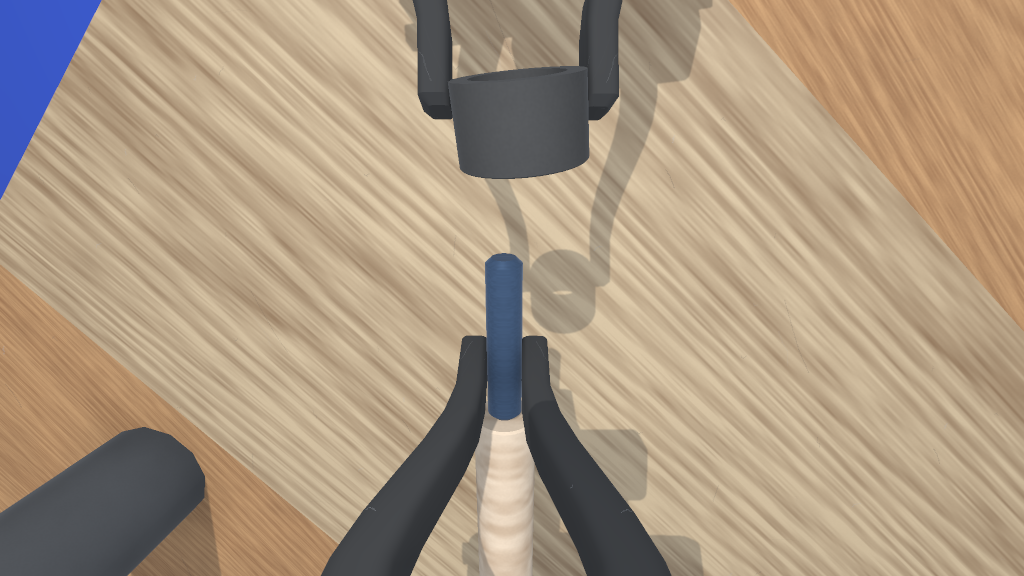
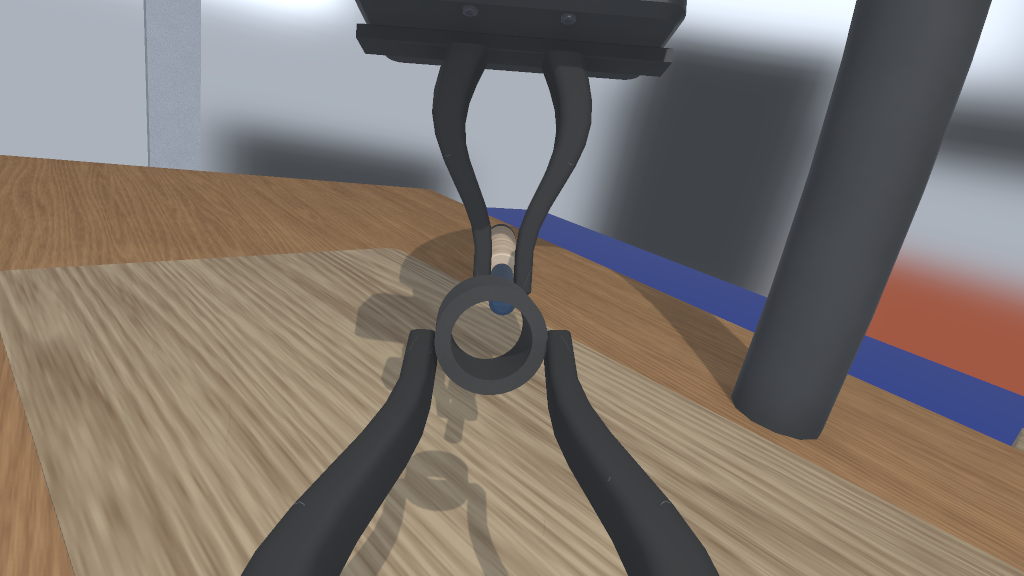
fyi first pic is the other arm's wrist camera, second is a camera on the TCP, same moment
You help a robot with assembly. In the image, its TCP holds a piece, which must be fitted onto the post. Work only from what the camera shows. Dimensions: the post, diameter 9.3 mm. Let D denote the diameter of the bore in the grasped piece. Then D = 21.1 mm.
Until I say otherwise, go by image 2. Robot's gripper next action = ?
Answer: Swing the piece's rear end 5° left and 5° farther from the camera, pivoting on its leading end. Shift the piece 4.7 mm right. Then slide it straight on.
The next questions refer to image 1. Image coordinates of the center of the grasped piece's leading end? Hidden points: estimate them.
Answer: (524, 161)
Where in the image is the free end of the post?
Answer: (503, 257)
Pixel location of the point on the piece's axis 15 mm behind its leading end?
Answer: (518, 90)
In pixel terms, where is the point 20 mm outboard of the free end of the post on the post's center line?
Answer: (503, 173)
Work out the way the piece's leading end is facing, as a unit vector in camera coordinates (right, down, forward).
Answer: [0.09, 0.89, 0.45]
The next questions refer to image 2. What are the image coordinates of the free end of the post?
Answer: (502, 303)
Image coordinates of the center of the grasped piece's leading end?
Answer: (486, 324)
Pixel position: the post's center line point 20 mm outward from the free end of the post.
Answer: (502, 322)
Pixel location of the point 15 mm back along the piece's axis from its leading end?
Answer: (490, 337)
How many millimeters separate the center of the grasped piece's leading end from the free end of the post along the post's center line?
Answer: 22.8 mm
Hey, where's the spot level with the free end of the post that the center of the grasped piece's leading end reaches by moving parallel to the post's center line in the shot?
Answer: (488, 302)
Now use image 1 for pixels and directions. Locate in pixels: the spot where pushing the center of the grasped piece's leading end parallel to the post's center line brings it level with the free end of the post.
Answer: (523, 257)
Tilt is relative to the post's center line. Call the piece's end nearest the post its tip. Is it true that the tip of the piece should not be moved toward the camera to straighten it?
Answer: No
